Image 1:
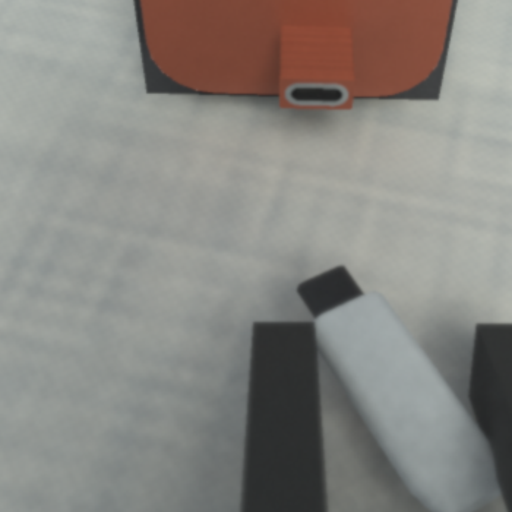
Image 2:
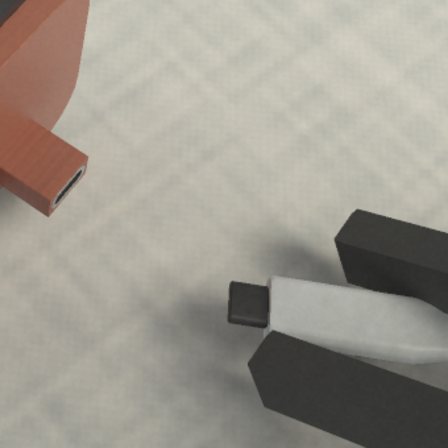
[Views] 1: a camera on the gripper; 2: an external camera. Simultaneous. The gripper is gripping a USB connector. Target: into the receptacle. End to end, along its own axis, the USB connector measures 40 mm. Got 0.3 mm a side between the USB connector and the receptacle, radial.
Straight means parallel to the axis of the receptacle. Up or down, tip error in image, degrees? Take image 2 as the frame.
Down 25°

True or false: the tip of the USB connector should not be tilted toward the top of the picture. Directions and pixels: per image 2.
False

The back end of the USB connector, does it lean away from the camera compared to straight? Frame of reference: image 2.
Yes

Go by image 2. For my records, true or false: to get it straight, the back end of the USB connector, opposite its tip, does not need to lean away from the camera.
True

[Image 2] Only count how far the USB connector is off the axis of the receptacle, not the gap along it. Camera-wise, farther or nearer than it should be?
Farther

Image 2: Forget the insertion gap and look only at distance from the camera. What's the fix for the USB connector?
Move it toward the camera.

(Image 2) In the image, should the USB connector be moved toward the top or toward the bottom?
Top

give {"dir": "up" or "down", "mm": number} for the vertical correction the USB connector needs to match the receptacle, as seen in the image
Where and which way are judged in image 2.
{"dir": "up", "mm": 1.2}

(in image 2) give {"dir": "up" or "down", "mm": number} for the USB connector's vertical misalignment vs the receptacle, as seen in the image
{"dir": "down", "mm": 1.2}
